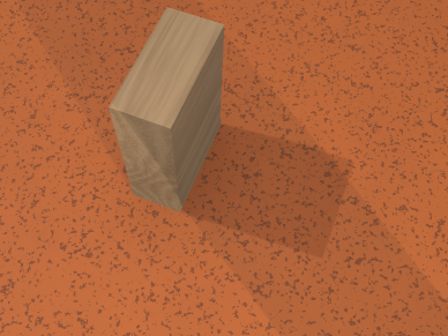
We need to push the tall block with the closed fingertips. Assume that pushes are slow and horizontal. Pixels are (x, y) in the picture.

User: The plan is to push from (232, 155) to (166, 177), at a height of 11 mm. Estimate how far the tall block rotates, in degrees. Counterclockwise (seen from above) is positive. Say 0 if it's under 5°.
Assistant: -29
